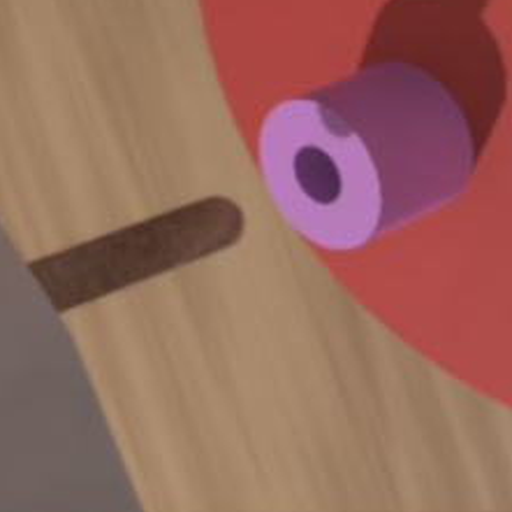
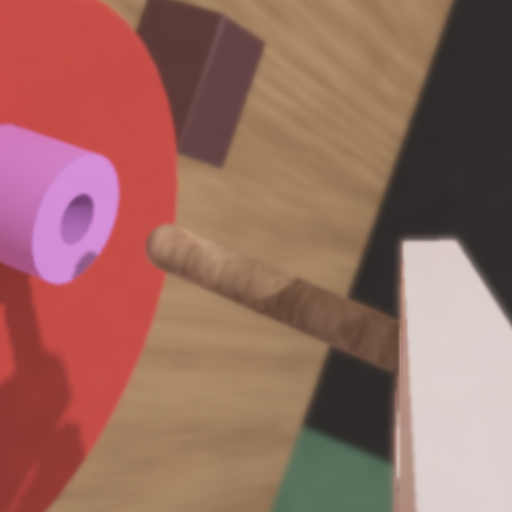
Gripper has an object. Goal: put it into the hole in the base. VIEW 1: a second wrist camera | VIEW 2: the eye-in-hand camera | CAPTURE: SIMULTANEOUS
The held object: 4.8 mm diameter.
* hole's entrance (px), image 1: (317, 174)
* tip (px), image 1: (236, 215)
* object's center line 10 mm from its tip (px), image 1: (149, 248)
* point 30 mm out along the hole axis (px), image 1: (50, 292)
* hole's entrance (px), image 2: (77, 219)
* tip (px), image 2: (149, 239)
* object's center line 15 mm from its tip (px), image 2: (275, 294)
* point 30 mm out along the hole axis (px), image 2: (326, 313)
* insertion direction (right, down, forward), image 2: [-0.88, -0.29, 0.38]
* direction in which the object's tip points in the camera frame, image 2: [-0.88, -0.35, 0.33]
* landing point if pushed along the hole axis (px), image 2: (77, 212)
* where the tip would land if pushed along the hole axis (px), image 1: (313, 181)

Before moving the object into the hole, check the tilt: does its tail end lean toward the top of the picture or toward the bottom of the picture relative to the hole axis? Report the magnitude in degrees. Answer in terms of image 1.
3 degrees up

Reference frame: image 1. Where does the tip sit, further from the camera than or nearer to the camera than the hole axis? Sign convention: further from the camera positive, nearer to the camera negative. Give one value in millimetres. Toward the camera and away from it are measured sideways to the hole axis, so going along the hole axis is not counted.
0.8

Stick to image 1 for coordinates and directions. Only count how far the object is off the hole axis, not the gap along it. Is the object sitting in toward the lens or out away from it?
out

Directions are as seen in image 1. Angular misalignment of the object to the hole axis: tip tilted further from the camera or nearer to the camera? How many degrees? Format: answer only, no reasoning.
3 degrees further

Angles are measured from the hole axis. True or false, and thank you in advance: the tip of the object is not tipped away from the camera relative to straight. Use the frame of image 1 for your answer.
False
